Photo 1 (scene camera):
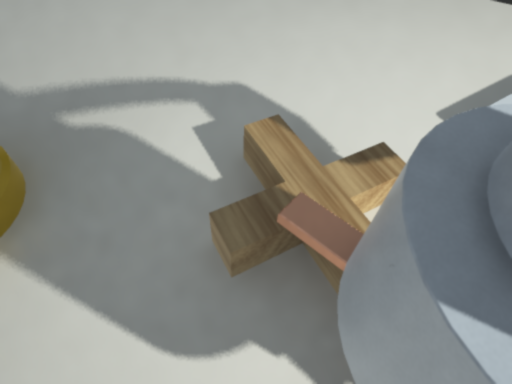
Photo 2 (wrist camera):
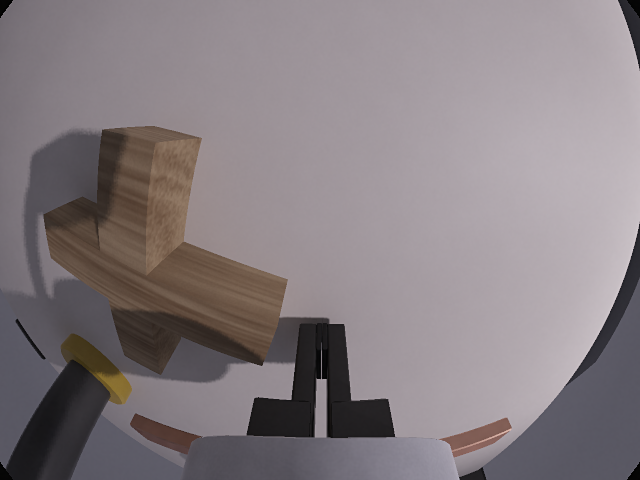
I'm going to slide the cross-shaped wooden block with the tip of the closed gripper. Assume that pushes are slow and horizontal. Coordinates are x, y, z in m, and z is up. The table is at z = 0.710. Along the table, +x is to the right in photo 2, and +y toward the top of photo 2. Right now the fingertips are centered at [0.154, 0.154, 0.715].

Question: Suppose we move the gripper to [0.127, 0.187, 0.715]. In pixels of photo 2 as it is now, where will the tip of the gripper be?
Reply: [255, 280]

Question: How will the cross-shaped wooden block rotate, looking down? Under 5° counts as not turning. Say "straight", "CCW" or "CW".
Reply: CCW

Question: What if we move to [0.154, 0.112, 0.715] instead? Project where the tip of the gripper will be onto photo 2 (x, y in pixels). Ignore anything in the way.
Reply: [321, 386]

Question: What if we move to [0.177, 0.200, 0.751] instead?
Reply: [415, 321]

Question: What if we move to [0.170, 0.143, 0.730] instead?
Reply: [357, 379]
